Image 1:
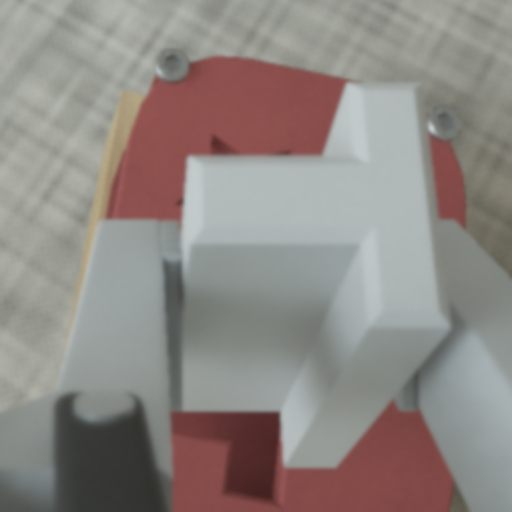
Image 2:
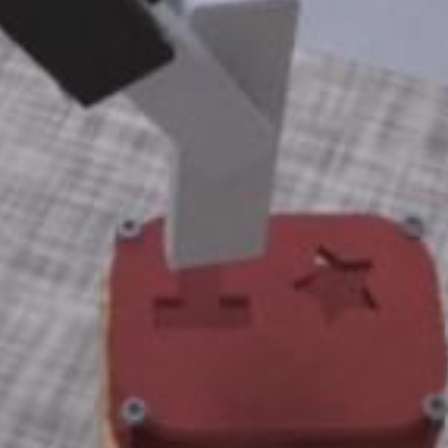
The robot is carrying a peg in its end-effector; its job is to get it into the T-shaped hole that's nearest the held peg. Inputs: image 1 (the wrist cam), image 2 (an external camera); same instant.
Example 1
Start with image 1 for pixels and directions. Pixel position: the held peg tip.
(250, 382)

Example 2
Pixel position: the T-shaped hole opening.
(216, 406)

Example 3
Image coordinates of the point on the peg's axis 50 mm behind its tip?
(279, 297)

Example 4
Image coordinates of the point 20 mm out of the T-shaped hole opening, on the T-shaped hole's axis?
(238, 386)

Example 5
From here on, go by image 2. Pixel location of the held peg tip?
(205, 228)

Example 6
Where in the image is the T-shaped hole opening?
(201, 286)

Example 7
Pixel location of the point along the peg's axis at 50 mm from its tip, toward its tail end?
(219, 90)

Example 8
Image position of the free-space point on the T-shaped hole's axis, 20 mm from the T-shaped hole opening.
(207, 247)

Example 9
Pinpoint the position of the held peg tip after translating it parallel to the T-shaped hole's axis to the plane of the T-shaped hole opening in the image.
(198, 286)

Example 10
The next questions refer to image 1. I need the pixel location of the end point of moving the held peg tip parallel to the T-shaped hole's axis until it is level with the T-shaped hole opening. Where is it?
(216, 413)

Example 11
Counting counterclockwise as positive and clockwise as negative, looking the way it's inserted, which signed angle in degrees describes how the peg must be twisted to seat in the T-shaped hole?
-10°

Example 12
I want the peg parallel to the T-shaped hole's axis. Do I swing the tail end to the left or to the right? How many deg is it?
right, 7°

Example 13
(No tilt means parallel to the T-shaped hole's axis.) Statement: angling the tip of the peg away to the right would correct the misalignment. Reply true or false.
false

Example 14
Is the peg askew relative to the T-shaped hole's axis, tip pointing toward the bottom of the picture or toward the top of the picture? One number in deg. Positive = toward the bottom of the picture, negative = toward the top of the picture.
1

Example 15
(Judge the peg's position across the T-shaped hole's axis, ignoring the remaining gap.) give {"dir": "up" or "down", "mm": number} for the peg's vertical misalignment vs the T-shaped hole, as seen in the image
{"dir": "down", "mm": 1}

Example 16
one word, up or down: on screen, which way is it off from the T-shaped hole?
down

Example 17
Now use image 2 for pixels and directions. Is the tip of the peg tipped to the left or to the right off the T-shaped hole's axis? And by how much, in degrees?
right, 1°

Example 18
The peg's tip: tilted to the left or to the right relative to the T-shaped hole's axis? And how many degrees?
right, 1°
